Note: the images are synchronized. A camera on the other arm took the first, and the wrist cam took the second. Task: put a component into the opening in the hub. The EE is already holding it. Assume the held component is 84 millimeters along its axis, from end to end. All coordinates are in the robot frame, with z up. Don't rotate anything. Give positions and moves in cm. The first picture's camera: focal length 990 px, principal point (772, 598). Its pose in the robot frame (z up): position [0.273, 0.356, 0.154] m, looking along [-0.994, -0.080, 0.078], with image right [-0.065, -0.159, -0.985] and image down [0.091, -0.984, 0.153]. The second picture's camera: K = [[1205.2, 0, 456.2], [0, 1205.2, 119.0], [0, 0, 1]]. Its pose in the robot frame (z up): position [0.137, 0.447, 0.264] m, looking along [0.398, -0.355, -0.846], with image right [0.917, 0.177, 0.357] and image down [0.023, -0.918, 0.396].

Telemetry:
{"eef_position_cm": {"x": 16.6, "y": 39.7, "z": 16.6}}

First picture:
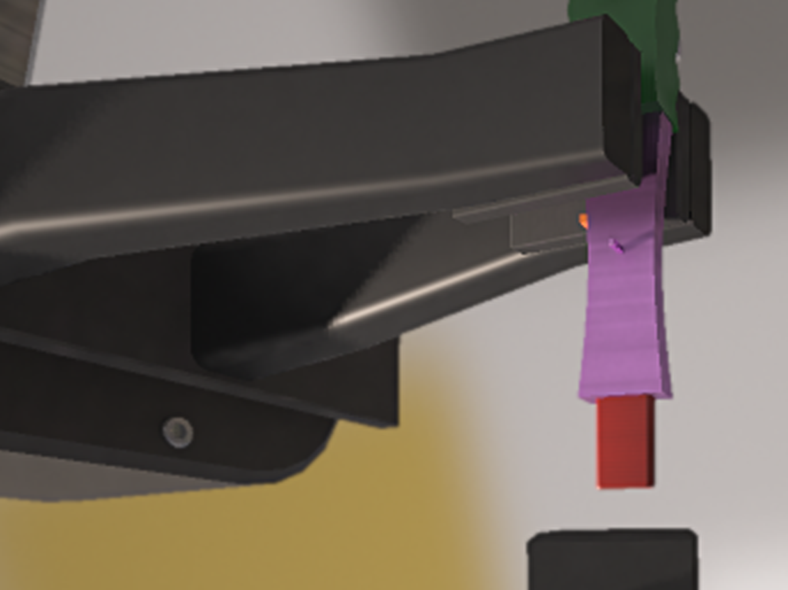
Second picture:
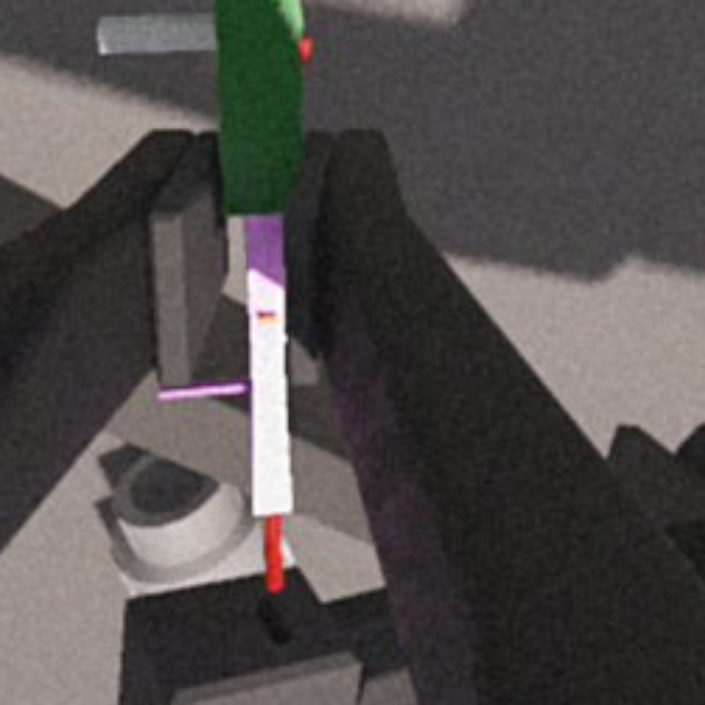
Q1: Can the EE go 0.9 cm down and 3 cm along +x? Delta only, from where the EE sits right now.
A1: {"x": 3.0, "y": 0.0, "z": -0.9}
